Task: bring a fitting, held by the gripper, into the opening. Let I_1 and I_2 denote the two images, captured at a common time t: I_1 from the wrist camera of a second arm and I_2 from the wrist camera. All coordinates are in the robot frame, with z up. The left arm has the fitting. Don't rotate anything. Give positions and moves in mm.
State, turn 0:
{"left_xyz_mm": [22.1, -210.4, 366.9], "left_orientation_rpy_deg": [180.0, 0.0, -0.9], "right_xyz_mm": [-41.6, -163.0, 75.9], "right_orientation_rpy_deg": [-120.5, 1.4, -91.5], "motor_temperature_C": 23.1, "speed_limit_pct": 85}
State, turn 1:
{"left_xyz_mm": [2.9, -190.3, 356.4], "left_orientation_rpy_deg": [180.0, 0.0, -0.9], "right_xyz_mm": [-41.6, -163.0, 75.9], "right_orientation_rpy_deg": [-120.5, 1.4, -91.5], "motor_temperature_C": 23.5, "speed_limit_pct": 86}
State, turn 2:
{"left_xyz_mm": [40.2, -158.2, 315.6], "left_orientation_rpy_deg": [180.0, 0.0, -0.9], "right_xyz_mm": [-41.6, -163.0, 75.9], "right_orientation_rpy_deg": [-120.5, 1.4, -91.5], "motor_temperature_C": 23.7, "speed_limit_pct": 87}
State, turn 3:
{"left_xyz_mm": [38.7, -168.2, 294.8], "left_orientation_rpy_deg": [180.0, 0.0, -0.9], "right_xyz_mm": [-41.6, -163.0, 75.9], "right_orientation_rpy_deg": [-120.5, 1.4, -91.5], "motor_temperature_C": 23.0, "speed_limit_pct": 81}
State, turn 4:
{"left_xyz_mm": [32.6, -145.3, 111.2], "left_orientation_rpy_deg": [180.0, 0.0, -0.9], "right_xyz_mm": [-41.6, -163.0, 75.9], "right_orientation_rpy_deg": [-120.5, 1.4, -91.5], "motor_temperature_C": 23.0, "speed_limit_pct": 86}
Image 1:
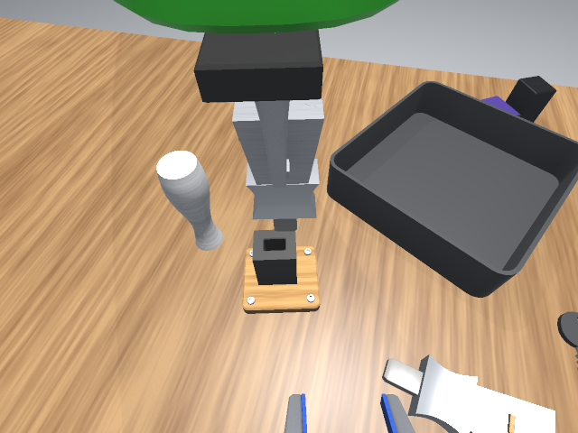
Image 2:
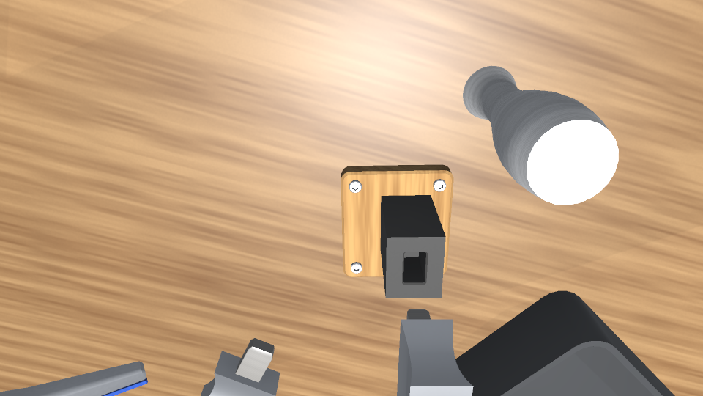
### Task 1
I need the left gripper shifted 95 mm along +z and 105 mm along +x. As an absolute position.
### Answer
[137.6, -145.3, 206.2]

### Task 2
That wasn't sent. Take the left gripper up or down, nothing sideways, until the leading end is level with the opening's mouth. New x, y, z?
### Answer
[32.6, -145.3, 92.1]
